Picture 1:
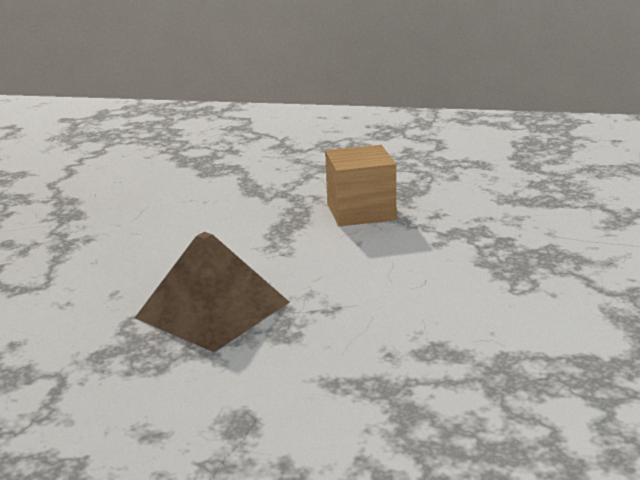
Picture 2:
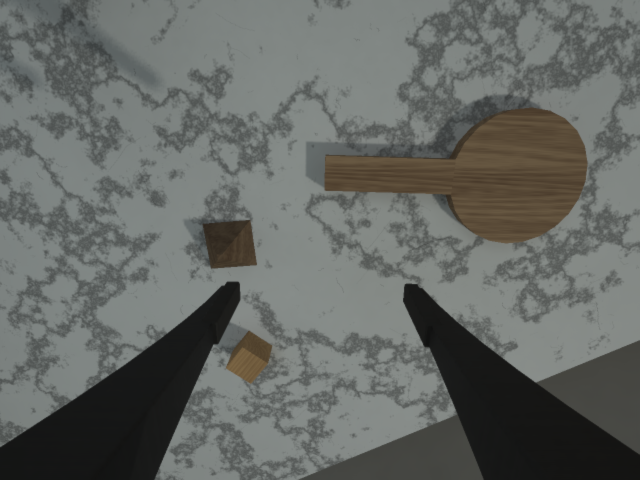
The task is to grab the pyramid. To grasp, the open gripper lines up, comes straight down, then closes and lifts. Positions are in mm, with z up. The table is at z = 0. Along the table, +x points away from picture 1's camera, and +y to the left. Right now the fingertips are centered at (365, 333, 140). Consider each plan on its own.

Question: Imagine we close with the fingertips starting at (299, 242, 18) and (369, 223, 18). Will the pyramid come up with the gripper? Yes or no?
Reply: No

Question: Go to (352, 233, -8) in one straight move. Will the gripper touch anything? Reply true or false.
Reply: true

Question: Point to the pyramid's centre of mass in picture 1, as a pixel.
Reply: (210, 289)
